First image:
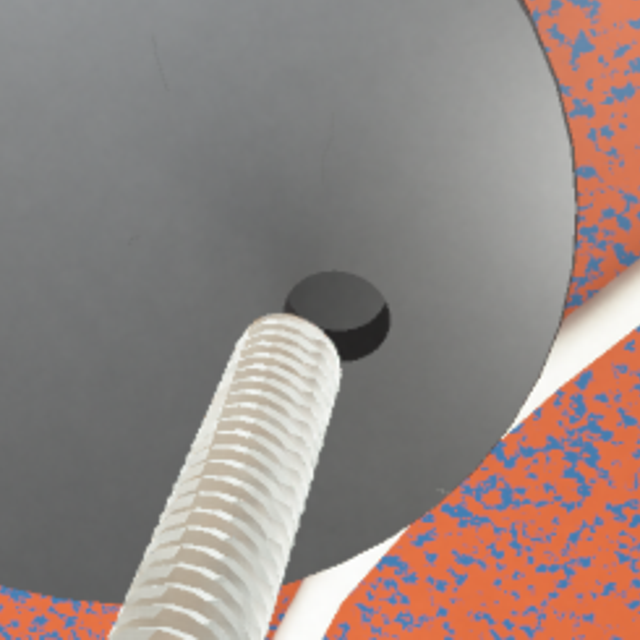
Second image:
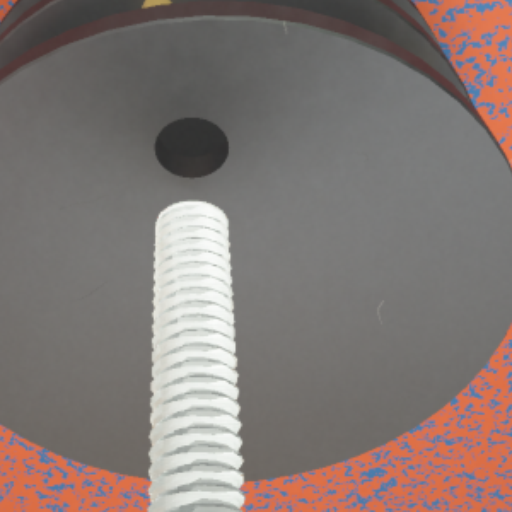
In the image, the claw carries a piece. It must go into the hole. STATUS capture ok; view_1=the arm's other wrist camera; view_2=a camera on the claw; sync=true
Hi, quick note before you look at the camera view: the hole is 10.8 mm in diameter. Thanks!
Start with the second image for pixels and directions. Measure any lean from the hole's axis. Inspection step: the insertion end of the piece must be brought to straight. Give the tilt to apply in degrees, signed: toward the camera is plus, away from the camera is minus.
-12°
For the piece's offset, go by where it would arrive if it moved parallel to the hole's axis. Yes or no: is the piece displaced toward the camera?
No
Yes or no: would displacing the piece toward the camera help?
Yes
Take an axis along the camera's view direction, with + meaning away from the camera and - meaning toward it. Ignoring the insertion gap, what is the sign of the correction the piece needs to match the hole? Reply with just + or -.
-
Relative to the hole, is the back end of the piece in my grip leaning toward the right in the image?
Yes
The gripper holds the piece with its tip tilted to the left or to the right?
The tip is tilted to the left.
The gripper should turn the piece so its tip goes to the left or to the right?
So the tip goes to the right.
